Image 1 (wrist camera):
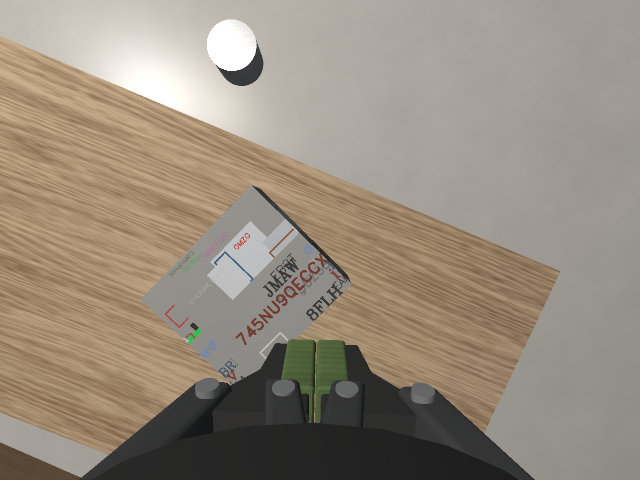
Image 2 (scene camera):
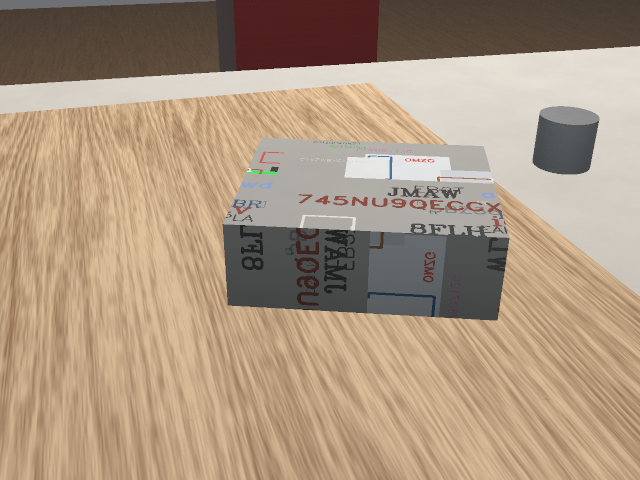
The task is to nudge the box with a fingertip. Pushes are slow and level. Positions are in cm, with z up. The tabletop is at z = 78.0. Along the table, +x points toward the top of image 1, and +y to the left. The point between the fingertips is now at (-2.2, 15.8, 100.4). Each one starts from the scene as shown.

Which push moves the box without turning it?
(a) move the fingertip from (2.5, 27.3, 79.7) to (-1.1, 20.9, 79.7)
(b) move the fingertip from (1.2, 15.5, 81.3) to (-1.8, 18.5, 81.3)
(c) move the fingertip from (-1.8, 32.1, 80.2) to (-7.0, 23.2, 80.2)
(b)

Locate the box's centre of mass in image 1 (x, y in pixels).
(251, 286)

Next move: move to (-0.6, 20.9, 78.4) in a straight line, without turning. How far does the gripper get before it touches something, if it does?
About 18.7 cm

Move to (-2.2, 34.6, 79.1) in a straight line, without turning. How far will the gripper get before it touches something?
All the way

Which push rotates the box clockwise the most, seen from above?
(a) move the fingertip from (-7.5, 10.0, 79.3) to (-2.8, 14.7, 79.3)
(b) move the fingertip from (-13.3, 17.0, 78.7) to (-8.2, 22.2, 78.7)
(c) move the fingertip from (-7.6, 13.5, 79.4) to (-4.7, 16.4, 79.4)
(b)

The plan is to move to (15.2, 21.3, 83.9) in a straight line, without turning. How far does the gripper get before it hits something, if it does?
All the way

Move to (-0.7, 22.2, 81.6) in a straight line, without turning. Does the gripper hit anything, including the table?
Yes.
